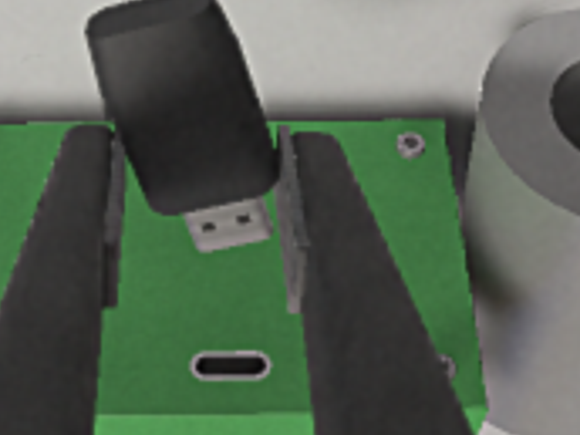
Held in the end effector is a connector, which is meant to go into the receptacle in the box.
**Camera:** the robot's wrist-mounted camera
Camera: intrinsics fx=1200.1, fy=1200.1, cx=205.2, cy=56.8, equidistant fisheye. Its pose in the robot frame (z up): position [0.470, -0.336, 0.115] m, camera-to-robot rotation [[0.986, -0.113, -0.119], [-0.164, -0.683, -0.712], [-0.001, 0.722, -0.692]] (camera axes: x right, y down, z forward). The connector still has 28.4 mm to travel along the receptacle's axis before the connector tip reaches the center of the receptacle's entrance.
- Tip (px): (235, 239)
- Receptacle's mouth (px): (230, 365)
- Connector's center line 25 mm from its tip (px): (158, 37)
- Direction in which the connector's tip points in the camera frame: [0.29, 0.81, 0.50]
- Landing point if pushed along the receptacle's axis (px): (234, 373)
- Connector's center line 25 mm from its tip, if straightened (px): (236, 71)
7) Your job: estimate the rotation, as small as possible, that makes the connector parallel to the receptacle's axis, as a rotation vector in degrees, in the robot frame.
[14, -2, -16]
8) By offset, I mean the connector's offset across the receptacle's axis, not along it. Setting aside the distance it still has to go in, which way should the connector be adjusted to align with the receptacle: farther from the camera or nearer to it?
Farther
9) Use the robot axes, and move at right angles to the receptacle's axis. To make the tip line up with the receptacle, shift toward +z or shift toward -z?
-z
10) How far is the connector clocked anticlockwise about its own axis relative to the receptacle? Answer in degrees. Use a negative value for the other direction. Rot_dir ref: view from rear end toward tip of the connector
0
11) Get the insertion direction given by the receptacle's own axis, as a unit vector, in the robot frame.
[-0.15, -0.99, 0.00]
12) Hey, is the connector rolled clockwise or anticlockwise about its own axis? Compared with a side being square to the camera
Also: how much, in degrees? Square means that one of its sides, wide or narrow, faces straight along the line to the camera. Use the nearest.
Clockwise, 15°
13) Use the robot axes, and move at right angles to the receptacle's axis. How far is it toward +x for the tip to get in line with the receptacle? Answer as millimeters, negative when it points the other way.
-0.5
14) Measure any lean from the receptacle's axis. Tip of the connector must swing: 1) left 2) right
1
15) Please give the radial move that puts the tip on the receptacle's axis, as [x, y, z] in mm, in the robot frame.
[-0.5, 0.1, -1.0]
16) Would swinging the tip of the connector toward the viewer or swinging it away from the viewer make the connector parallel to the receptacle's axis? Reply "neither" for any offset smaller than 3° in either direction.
Away
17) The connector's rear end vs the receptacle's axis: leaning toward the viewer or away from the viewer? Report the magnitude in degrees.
Away, 14°
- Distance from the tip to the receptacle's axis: 1.1 mm
